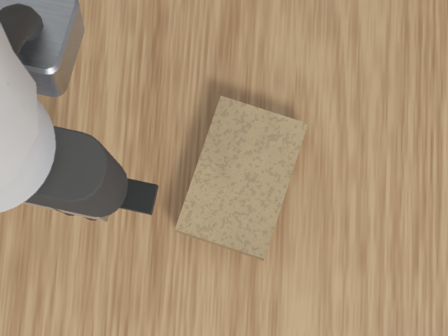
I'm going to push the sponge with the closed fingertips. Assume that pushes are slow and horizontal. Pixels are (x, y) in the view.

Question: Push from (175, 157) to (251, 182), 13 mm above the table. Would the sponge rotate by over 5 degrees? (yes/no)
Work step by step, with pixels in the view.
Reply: In the view, it goes mostly right.
The center of mass is at (242, 178).
The push's line passes through the center of mass.
Pushing right, through the center of mass, slides it with almost no turn.
Answer: no
